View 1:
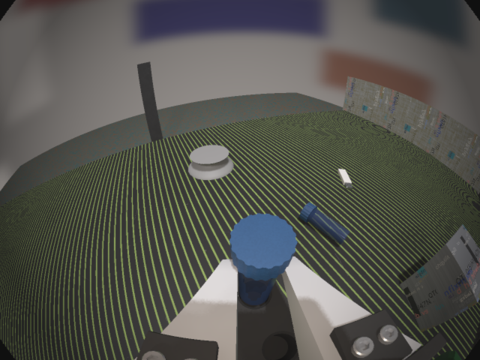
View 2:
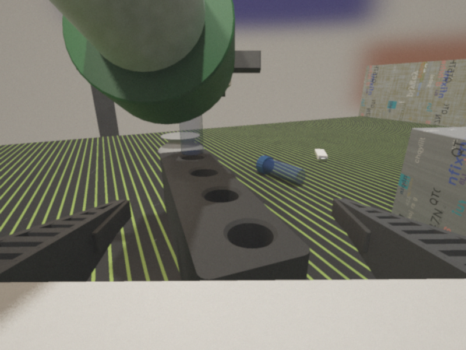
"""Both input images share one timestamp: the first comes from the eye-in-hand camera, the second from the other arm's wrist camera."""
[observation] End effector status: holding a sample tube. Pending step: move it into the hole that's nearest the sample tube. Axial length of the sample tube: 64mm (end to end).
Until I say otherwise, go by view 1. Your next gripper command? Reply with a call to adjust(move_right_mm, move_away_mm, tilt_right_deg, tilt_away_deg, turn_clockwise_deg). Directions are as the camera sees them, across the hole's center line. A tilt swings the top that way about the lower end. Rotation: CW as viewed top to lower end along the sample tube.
adjust(0.2, 0.1, 0, 0, 0)
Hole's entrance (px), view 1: [254, 293]
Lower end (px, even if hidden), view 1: [254, 291]
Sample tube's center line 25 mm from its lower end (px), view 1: [256, 278]
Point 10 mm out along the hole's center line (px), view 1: [255, 288]
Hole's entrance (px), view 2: [193, 156]
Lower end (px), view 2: [192, 153]
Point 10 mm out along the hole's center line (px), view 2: [192, 145]
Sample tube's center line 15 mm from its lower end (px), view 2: [191, 136]
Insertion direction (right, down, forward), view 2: [0.00, 0.94, 0.34]
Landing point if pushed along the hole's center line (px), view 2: [192, 156]
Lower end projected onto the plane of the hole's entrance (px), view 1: [254, 293]
